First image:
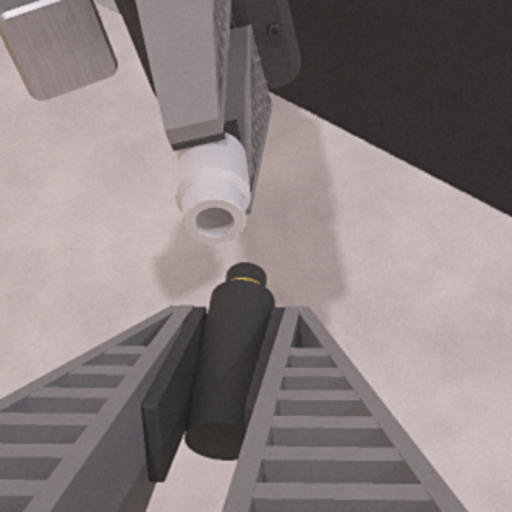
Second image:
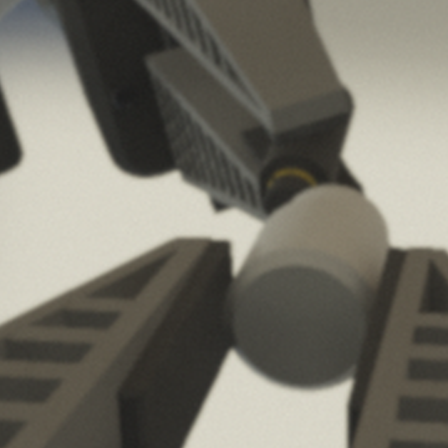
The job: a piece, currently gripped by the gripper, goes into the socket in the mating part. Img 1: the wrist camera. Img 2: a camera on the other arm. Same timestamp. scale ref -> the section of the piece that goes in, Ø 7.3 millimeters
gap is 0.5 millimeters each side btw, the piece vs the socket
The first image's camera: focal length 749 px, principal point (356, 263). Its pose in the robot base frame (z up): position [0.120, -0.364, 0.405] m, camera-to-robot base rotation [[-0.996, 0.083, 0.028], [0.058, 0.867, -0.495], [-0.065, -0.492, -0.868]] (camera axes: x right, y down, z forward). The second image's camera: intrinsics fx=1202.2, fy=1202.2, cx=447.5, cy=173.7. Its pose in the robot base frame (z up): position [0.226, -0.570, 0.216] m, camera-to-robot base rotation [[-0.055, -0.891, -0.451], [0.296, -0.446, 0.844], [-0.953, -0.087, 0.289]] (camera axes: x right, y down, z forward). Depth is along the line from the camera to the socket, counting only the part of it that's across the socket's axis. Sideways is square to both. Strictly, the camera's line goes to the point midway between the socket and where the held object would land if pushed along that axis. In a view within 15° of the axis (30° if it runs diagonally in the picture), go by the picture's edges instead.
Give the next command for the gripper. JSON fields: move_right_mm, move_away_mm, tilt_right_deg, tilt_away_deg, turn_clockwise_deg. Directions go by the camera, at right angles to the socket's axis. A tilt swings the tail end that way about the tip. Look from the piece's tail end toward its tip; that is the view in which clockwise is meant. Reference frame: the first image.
{"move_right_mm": -5.4, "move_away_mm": 12.8, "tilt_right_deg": 10, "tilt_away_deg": -2, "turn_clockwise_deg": 0}
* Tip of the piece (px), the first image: (247, 275)
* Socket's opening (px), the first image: (214, 222)
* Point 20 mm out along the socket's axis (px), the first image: (218, 289)
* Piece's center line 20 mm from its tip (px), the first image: (233, 367)
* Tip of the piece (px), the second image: (287, 207)
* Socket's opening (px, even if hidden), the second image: (334, 236)
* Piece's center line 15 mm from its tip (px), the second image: (304, 157)
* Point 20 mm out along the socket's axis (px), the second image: (356, 180)
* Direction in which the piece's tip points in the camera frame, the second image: [-0.06, 0.50, -0.86]
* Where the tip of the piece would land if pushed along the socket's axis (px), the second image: (244, 293)
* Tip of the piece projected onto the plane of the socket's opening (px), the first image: (237, 174)

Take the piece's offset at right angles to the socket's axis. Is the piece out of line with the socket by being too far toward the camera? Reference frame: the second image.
No

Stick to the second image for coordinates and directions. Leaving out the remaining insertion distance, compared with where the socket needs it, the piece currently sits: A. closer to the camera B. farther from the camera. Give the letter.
B
